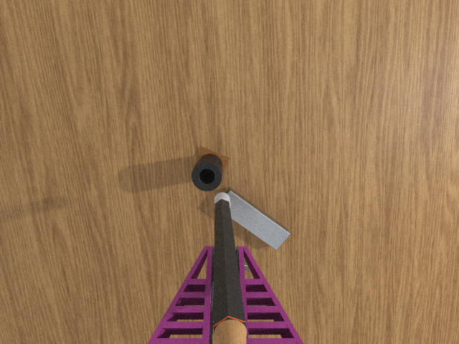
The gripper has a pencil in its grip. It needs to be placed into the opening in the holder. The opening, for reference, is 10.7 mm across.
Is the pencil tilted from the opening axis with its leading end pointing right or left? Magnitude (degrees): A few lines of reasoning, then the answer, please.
Leading end at (222, 199)
50 mm back along its center line: (225, 249)
If it were straight, that would be at (220, 243)
The difference has a component of 5.1 px right
At about 2.83 px/mm, that's 5.1 / 2.83 = 1.8 mm
Its tail end leans asin(1.8 / 50) = 2° that way, so its leading end points left
Final answer: 2° left
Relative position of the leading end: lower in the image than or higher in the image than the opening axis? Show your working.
Leading end at (222, 199), opening at (206, 176)
Gap along the axis ≈ 34.4 mm
Pushed straight in, it lands at (222, 183)
Its miss has a component of 6.4 px down in the image
Scale that way ≈ 1.43 px/mm
Offset = 6.4 / 1.43 = 4.5 mm
Final answer: lower
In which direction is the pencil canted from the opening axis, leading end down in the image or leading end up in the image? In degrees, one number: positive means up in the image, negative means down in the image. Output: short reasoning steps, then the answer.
Leading end at (222, 199)
50 mm back along its center line: (225, 249)
If it were straight, that would be at (220, 243)
The difference has a component of 5.8 px down in the image
At about 2.6 px/mm, that's 5.8 / 2.6 = 2.2 mm
Its tail end leans asin(2.2 / 50) = 3° that way, so its leading end points up in the image
Final answer: 3
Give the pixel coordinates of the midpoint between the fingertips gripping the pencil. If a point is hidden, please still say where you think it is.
(225, 248)
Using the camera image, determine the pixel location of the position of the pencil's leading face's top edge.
(222, 193)
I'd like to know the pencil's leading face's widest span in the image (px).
12
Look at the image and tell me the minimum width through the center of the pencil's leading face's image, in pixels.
11
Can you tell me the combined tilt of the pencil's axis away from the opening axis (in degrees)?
3
